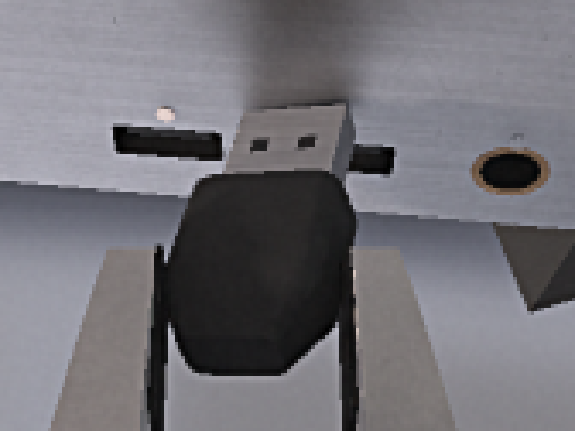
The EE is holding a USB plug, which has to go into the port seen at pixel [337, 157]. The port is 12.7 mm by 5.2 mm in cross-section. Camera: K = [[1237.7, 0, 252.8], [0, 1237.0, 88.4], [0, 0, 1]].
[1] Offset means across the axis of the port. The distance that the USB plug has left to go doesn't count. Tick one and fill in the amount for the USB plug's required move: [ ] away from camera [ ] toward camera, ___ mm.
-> Away from camera, 6.6 mm
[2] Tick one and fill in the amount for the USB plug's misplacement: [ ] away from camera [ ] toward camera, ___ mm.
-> Toward camera, 6.6 mm
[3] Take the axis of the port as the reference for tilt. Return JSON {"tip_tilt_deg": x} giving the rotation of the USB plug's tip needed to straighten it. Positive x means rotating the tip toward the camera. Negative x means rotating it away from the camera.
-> {"tip_tilt_deg": 4}
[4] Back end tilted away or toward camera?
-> toward
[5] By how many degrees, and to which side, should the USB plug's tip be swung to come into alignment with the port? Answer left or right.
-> 7 degrees, left
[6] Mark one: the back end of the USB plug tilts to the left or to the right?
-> left
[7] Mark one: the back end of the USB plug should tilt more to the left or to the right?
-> right
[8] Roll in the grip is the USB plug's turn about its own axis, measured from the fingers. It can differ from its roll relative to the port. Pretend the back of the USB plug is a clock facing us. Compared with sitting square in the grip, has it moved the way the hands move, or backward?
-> It has moved backward, 18°.
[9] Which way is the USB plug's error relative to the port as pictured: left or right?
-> Left
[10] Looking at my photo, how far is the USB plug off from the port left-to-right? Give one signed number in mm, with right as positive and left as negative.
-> -4.5 mm
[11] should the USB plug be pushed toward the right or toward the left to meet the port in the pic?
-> toward the right
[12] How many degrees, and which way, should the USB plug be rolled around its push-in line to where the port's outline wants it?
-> 19° clockwise.
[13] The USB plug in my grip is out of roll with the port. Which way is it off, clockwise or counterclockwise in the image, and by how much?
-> Counterclockwise, by 19°.
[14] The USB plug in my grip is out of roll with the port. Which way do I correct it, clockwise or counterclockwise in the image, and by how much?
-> Clockwise, by 19°.
